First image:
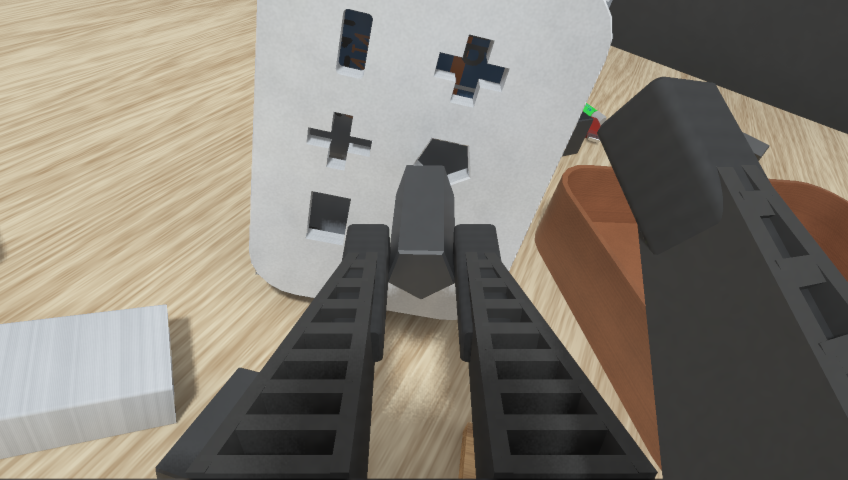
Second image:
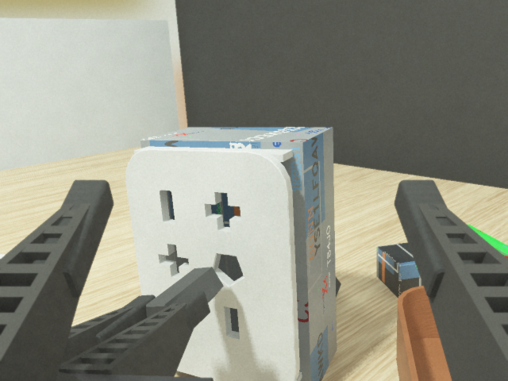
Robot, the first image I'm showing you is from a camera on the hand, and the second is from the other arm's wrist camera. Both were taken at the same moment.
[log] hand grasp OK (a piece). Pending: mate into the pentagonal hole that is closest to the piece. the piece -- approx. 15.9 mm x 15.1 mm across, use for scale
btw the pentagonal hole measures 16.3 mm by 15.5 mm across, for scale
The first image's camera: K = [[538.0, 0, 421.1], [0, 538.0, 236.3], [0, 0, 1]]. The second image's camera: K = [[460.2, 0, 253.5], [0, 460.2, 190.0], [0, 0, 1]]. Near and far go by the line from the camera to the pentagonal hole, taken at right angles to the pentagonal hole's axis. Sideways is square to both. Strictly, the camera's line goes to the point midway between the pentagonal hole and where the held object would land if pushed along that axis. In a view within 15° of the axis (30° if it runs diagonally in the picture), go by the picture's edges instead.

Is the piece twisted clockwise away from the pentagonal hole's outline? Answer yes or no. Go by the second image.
No
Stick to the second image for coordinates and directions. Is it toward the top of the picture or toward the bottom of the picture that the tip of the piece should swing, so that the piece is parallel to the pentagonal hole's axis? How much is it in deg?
0°
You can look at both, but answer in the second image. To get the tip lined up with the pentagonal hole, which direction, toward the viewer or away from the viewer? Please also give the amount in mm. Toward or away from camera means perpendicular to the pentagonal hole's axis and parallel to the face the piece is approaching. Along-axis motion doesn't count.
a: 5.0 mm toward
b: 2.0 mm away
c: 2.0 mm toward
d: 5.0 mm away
a
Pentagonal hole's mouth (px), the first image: x=443, y=164
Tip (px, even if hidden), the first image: x=425, y=185
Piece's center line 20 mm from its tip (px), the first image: x=422, y=232
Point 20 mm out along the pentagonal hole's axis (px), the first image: x=444, y=206
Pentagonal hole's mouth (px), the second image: x=227, y=269
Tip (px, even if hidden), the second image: x=208, y=281
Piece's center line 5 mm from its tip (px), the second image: x=202, y=286
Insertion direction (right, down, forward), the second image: [0.43, -0.26, 0.86]
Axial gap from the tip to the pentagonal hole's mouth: 9.3 mm
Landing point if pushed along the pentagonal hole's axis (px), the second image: x=218, y=272
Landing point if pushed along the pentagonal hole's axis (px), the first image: x=425, y=167
